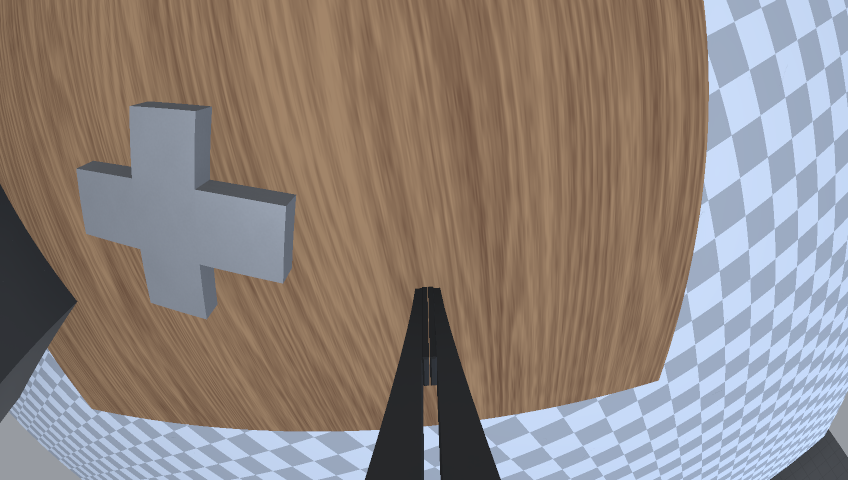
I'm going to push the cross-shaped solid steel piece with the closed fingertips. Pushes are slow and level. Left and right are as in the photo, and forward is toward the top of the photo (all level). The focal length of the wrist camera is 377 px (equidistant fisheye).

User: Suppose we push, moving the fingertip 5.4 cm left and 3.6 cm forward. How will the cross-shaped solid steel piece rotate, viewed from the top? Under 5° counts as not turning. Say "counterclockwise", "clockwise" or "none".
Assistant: counterclockwise

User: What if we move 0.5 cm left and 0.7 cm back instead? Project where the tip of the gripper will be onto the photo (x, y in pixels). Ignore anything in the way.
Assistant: [414, 315]

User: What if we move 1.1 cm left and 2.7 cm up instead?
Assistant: [389, 354]
